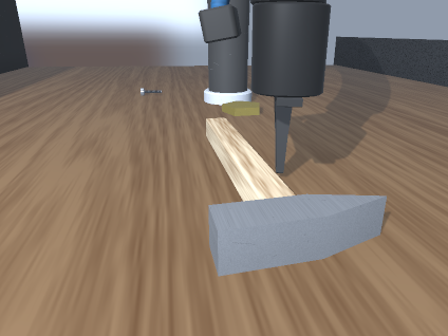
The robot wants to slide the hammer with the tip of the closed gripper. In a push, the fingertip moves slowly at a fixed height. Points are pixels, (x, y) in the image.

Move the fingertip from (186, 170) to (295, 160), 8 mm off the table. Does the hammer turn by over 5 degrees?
Yes.
